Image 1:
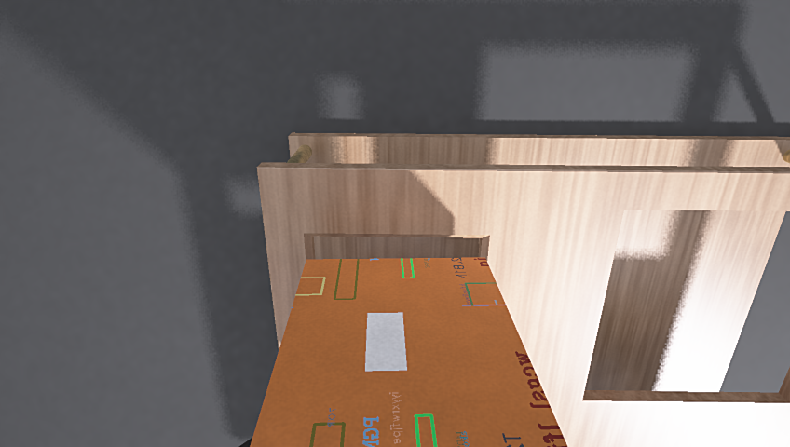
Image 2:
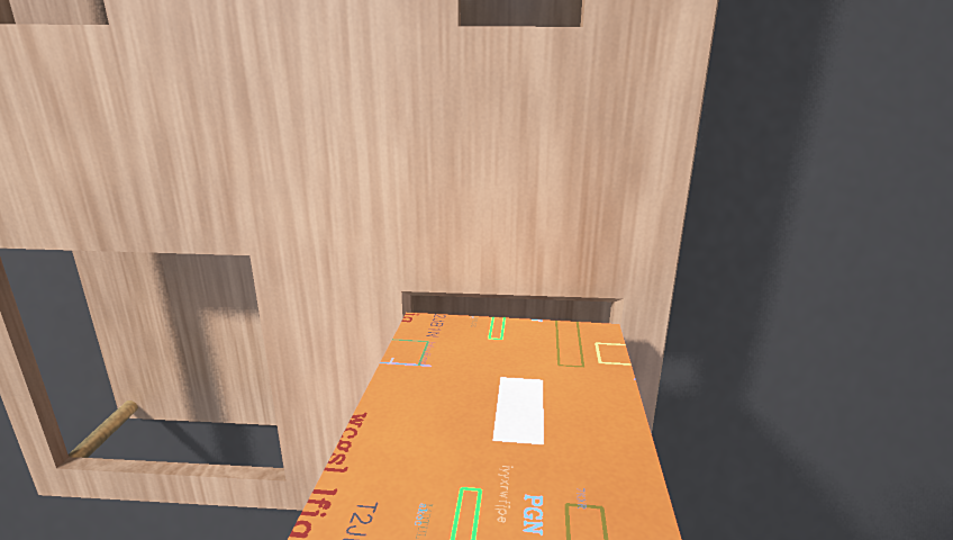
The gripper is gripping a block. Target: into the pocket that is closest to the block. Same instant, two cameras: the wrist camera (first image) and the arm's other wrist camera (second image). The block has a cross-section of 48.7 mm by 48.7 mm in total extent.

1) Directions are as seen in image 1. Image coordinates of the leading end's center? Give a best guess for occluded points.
(395, 330)
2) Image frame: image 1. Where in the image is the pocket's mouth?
(396, 312)
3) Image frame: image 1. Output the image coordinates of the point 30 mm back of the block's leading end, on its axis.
(399, 409)
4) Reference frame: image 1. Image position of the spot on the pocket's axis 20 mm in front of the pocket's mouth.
(395, 354)
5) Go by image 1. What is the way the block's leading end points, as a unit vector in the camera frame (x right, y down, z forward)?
[-0.03, -0.41, 0.91]
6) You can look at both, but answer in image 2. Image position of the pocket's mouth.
(508, 388)
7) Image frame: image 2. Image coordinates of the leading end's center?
(507, 406)
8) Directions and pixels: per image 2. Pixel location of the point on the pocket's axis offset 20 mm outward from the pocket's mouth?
(507, 439)
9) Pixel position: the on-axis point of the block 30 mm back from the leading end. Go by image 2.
(499, 497)
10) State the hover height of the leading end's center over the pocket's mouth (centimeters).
0.8 cm
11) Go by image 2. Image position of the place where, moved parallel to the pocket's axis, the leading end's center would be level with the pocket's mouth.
(508, 387)
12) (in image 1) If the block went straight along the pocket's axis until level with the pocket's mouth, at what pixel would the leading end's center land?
(396, 313)
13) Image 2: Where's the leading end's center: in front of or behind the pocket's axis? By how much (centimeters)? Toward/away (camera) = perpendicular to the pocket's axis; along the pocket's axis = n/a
in front, 0.1 cm
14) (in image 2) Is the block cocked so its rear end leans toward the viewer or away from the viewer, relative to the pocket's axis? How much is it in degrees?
toward, 1 deg
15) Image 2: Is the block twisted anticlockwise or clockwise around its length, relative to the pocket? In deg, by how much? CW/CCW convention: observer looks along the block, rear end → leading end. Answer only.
0 deg
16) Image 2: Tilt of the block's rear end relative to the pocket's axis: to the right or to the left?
left
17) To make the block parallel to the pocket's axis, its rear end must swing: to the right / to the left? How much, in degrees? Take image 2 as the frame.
right, 2 deg
